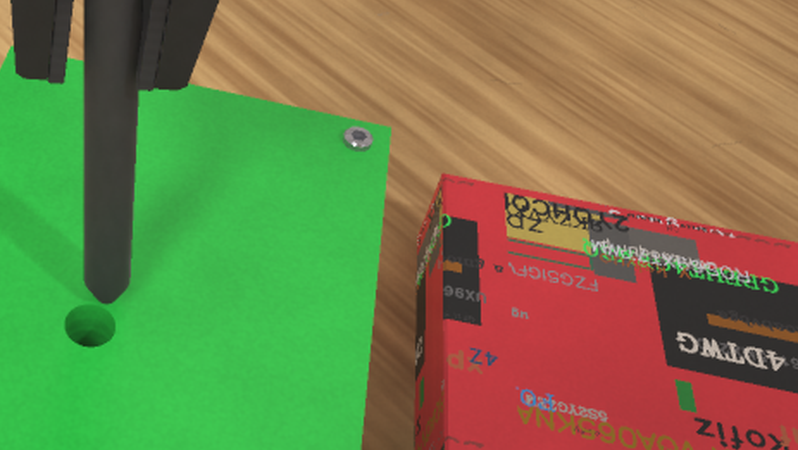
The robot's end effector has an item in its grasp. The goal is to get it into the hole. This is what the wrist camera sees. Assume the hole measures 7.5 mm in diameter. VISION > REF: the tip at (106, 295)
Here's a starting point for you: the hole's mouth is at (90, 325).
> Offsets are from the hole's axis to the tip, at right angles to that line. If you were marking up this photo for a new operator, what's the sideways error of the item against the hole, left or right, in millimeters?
Right, 2.0 mm

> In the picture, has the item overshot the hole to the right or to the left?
It has overshot to the right.

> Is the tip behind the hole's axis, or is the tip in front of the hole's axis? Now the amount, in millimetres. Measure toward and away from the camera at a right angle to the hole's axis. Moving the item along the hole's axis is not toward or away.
behind, 5.5 mm

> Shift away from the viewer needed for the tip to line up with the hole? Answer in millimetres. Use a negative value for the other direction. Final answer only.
-5.5

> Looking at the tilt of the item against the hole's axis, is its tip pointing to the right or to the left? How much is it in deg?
right, 3°

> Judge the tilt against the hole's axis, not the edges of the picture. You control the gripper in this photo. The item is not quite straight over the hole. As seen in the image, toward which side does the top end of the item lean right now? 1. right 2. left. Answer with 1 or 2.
2
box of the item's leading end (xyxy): [96, 286, 117, 304]
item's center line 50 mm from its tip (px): (112, 34)
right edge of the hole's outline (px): (115, 328)
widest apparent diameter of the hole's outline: 52 px
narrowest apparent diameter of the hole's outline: 43 px

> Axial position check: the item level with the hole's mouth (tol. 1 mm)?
yes
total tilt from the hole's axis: 3°
